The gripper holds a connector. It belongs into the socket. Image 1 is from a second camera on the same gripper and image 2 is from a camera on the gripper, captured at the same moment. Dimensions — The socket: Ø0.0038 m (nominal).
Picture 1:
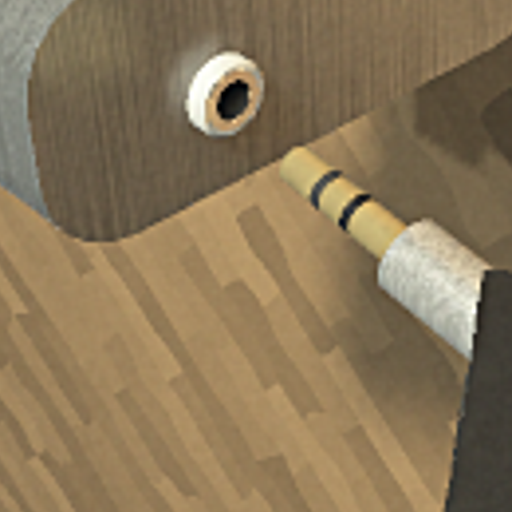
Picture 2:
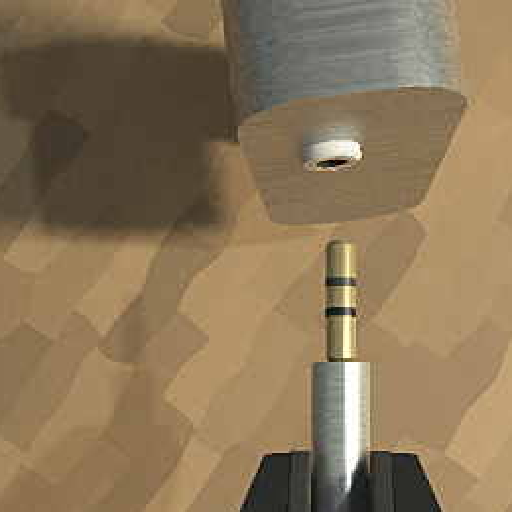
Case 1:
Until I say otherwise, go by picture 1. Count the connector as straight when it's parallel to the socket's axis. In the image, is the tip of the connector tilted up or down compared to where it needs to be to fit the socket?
up
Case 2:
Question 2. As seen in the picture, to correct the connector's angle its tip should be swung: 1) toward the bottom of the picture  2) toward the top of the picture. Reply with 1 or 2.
1
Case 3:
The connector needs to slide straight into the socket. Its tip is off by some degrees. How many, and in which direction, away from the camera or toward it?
5.0 degrees, toward the camera.
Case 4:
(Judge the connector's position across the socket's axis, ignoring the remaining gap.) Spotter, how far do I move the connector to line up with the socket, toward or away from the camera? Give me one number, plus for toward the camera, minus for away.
-1 mm
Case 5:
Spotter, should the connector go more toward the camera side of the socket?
No
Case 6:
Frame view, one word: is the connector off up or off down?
down
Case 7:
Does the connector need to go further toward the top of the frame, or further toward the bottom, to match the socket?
Further toward the top
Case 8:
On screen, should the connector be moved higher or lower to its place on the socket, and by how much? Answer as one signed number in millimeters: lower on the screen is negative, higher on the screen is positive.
+2 mm
